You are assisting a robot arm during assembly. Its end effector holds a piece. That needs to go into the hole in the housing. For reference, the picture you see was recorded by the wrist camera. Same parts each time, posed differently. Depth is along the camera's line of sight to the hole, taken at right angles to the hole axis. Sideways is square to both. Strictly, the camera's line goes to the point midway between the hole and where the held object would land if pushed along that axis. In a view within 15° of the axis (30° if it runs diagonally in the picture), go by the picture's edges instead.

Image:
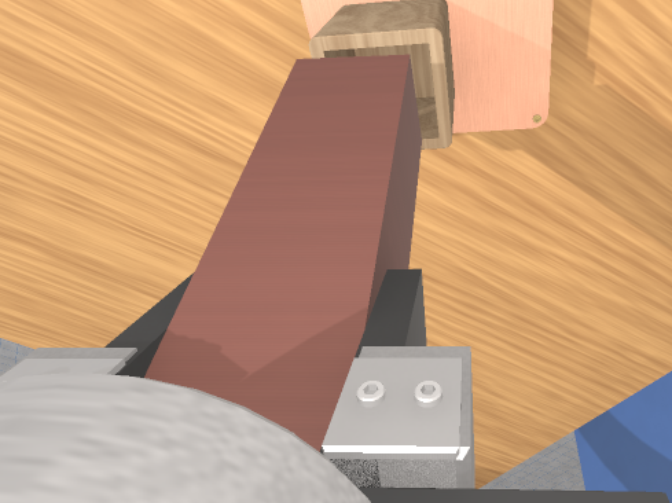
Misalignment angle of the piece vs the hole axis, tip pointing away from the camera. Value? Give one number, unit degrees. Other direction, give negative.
-11

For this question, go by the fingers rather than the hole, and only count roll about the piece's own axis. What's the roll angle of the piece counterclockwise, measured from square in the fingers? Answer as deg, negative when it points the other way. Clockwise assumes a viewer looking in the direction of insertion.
0

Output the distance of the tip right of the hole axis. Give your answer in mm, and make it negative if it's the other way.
-5.8
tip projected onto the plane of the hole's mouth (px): (369, 90)
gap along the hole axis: 10.7 mm

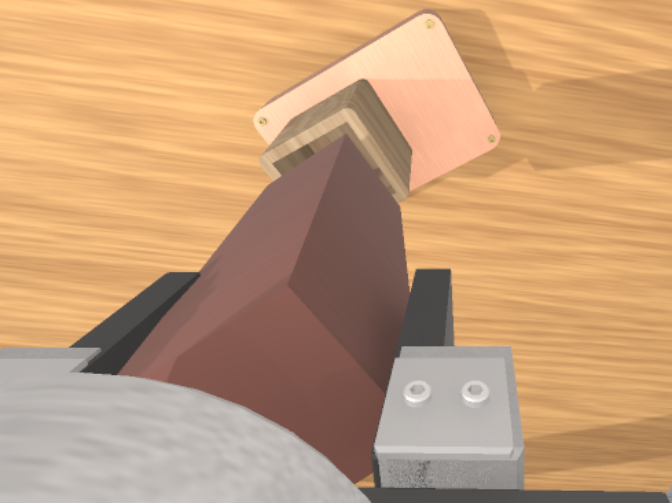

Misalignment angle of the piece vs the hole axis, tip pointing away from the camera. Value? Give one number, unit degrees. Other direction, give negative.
11

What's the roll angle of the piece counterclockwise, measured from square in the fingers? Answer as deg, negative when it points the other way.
30

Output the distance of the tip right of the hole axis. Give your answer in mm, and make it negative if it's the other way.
2.7
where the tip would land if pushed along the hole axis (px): (342, 179)
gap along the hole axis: 14.8 mm

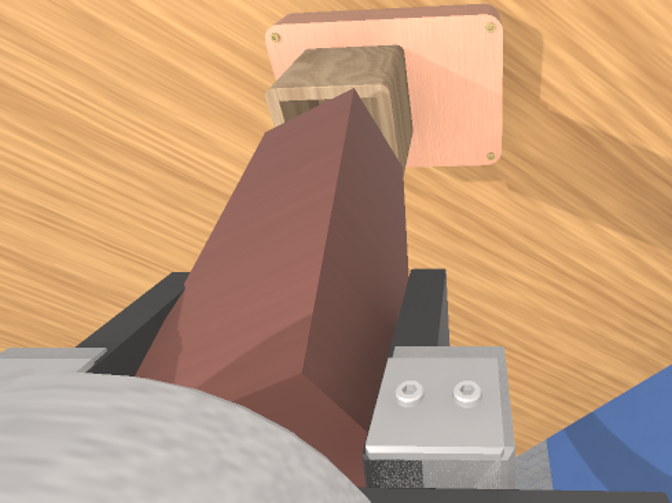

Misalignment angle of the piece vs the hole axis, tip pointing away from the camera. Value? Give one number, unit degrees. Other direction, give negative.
6

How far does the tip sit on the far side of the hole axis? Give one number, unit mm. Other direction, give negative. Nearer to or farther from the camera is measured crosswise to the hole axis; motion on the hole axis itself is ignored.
-2.7

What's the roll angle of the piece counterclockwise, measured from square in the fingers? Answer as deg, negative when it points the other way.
22

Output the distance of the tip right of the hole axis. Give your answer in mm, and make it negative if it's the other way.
1.2
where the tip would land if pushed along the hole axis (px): (342, 139)
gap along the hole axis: 9.0 mm

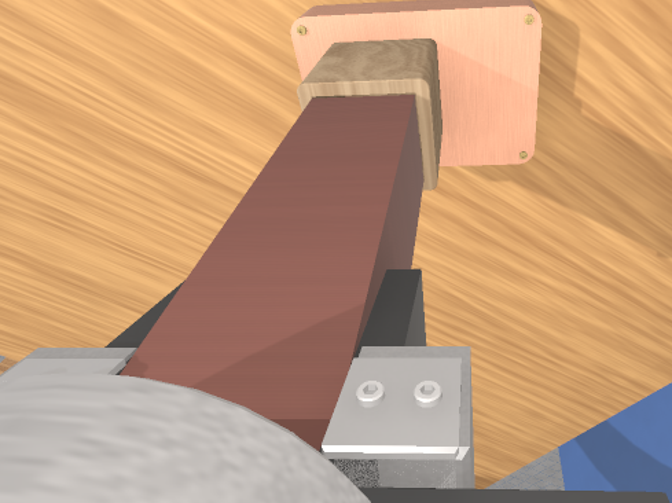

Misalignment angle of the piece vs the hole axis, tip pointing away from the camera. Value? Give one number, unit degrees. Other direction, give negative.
0

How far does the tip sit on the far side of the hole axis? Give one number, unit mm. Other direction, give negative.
0.0

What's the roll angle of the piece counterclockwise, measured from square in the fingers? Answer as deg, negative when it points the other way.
0

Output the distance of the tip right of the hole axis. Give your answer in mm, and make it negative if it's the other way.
0.0
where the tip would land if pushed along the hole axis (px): (371, 141)
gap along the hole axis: 0.8 mm

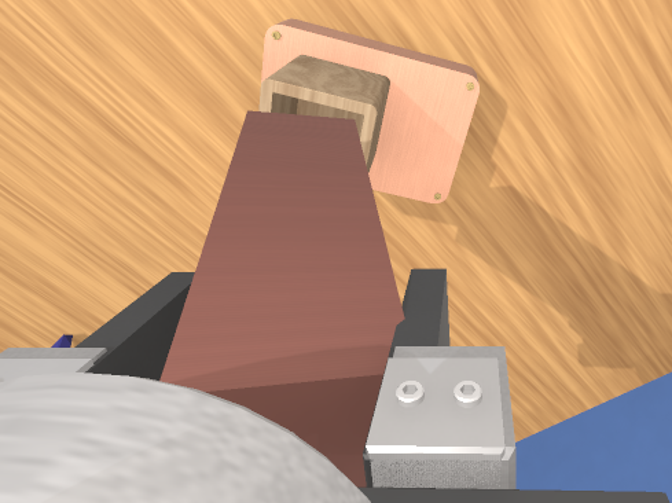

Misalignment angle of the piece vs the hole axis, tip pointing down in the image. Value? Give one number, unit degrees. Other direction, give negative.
-2

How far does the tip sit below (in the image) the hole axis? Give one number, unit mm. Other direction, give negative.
-2.8

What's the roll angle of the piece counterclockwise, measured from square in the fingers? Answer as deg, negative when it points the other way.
-14

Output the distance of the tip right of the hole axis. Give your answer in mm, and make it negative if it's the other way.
1.8
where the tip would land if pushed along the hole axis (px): (316, 138)
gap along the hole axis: 22.6 mm

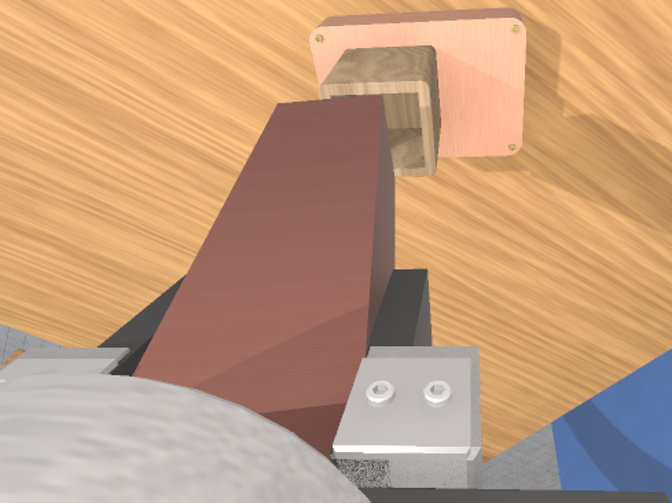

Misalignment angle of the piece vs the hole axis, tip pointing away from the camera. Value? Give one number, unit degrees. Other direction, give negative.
4

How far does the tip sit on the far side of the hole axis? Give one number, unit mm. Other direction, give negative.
-6.5

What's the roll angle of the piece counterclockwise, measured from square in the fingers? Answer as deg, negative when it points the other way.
0

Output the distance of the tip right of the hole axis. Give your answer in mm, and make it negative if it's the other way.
-13.1
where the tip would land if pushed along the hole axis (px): (356, 109)
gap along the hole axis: 29.7 mm
